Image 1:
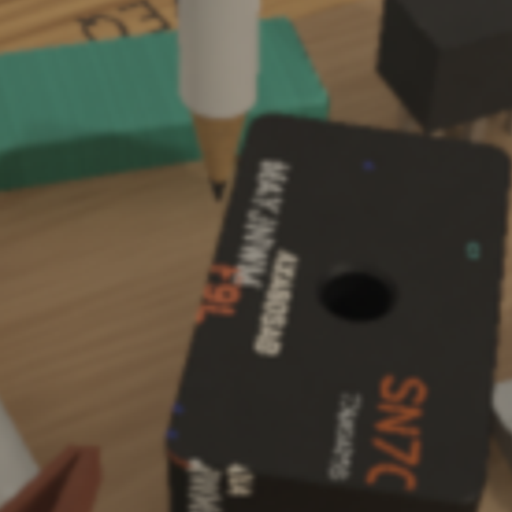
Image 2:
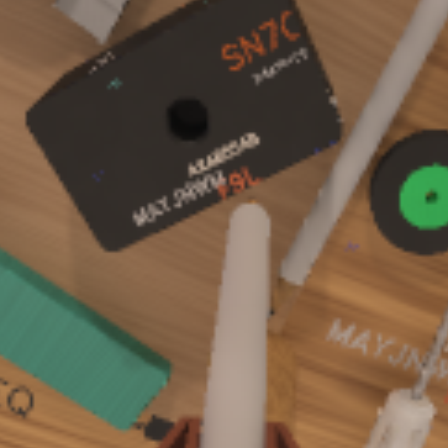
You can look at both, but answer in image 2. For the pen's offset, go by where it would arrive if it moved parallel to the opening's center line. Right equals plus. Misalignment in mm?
19.4 mm
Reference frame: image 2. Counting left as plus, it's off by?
-19.4 mm
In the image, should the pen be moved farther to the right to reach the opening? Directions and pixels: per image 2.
No
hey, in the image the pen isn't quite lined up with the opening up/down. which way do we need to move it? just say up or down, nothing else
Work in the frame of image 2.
up
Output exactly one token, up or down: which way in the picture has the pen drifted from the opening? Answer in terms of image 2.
down
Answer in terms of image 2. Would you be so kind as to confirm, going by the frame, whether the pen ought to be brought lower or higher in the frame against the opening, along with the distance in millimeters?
Higher, 14.5 mm
